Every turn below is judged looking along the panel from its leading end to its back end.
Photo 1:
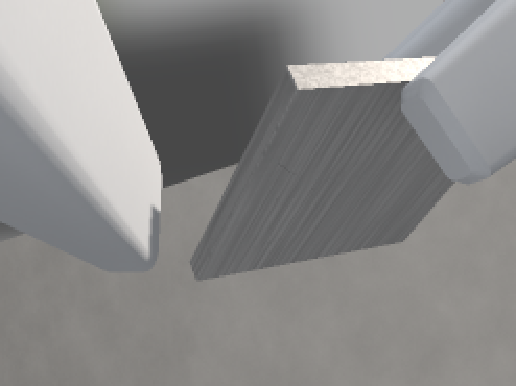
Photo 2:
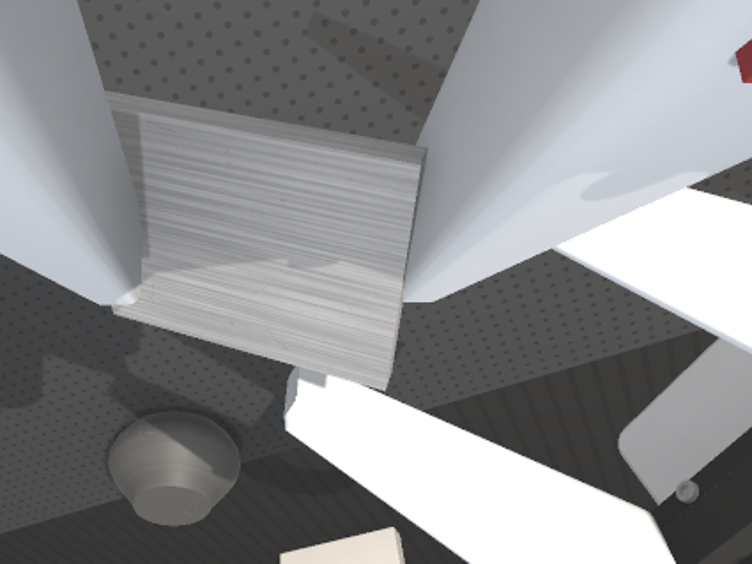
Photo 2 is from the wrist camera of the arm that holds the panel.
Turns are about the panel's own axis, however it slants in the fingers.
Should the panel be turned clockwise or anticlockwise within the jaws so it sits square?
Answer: Clockwise
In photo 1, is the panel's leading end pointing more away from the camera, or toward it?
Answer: Toward
